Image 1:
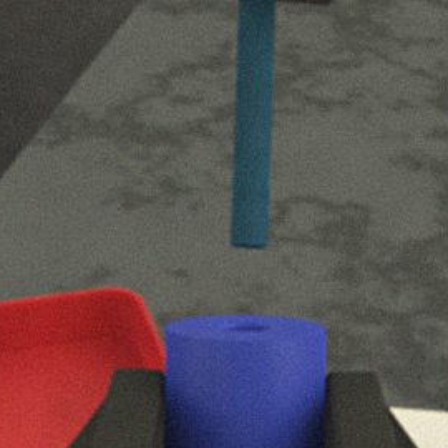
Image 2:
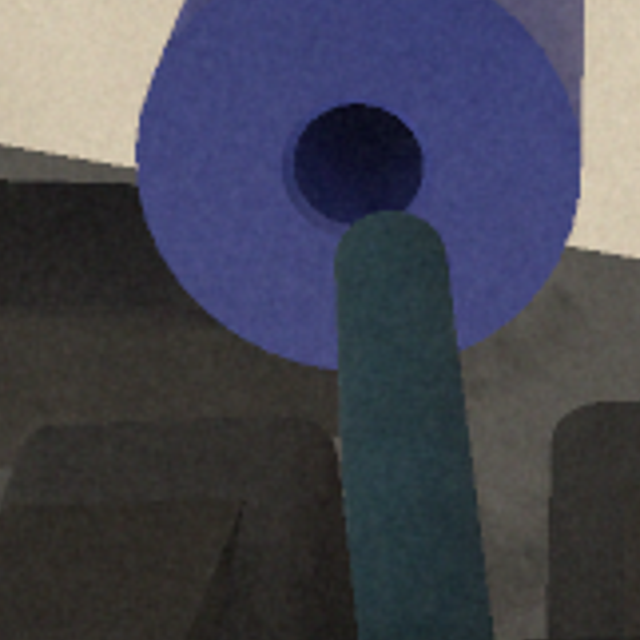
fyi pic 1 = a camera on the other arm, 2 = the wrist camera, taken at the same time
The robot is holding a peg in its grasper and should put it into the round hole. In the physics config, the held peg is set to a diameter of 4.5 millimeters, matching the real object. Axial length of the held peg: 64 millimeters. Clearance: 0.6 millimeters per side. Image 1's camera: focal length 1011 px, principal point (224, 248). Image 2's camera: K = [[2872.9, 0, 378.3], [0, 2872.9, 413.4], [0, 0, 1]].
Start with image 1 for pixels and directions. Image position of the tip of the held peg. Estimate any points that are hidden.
(248, 248)
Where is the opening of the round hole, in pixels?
(245, 326)
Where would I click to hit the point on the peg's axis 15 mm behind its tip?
(253, 125)
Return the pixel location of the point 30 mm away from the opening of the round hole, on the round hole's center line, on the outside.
(248, 74)
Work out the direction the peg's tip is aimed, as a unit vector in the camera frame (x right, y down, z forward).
[-0.03, 1.00, -0.02]
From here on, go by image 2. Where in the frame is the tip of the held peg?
(390, 258)
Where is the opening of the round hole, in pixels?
(357, 169)
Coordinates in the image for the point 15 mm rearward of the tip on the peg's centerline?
(404, 429)
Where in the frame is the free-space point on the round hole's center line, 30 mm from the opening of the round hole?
(289, 492)
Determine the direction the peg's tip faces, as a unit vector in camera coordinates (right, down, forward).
[-0.03, -0.45, 0.89]
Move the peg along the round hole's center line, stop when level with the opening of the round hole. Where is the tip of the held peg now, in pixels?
(404, 173)
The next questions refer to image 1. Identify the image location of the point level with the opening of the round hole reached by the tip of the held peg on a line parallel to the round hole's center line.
(248, 324)
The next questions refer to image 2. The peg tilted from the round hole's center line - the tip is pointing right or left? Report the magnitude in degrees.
6° left
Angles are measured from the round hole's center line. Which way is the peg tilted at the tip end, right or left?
Left
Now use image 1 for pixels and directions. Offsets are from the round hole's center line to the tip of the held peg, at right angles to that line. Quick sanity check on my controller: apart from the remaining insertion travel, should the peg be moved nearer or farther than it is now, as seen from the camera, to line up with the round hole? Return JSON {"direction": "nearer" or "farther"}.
{"direction": "nearer"}
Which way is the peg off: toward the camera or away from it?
Away from the camera, 2.0 mm.
